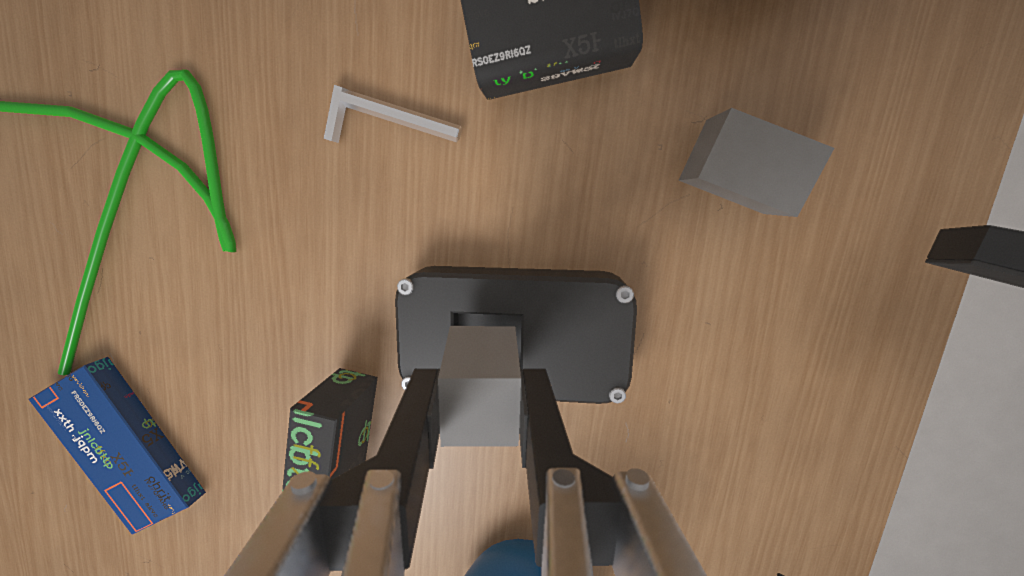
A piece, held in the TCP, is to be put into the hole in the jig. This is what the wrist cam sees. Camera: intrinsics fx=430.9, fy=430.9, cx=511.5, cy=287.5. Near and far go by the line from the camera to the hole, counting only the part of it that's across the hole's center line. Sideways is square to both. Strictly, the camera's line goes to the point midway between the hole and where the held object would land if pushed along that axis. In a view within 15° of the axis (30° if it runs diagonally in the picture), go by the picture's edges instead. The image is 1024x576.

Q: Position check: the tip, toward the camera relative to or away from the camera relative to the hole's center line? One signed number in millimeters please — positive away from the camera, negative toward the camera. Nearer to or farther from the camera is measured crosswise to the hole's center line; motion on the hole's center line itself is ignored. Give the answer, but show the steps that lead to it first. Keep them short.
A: Tip at (482, 355), hole at (486, 347)
Gap along the axis ≈ 10.7 mm
Pushed straight in, it lands at (486, 345)
Its miss has a component of 2.2 px toward the camera
Scale that way ≈ 2.36 px/mm
Offset = 2.2 / 2.36 = 0.9 mm
Final answer: -0.9
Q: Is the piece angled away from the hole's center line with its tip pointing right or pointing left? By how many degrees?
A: Left, 10°
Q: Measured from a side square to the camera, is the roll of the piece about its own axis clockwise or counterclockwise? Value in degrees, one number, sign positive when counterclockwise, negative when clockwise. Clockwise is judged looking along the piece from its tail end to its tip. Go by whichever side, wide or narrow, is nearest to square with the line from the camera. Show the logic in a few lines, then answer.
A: Across its tip, its midline runs from (450, 355) to (514, 355)
Square to the camera, that would run from (450, 353) to (514, 356)
So it's rolled about 2° counterclockwise
Final answer: 2
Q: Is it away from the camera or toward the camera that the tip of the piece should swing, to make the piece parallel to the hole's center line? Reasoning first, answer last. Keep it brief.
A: Tip at (482, 355)
30 mm back along its center line: (480, 402)
If it were straight, that would be at (467, 390)
The difference has a component of 6.2 px away from the camera
At about 2.98 px/mm, that's 6.2 / 2.98 = 2.1 mm
Its tail end leans asin(2.1 / 30) = 4° that way, so its tip points toward the camera
Final answer: Away
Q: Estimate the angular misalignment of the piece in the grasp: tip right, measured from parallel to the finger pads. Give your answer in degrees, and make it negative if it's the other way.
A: 0
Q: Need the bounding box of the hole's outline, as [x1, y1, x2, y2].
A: [452, 313, 521, 381]
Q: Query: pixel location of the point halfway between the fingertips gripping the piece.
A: (480, 392)
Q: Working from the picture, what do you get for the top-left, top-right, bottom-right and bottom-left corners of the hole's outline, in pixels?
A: (452, 313), (521, 316), (519, 381), (453, 377)
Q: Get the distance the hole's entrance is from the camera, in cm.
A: 17.3 cm
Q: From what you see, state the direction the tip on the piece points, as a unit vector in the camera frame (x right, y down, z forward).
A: [-0.04, -0.34, 0.94]
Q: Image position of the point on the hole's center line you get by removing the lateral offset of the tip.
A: (482, 357)
